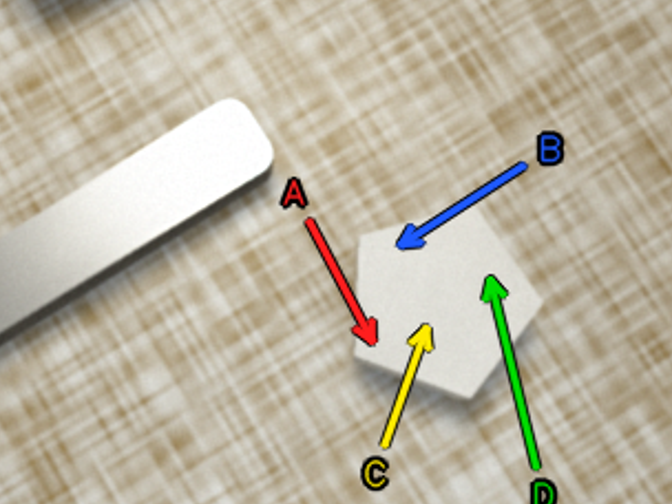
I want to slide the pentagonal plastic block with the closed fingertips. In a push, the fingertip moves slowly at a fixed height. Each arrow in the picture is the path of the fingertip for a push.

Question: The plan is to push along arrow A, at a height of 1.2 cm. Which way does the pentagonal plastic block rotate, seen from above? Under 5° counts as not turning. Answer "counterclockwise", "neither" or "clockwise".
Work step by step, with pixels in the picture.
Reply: The push goes from [309, 221] to [372, 340].
In the picture, it goes mostly down.
The center of mass is at [435, 303].
The push's line passes left of the center of mass.
Pushing down, left of the center of mass, turns it counterclockwise.
Answer: counterclockwise
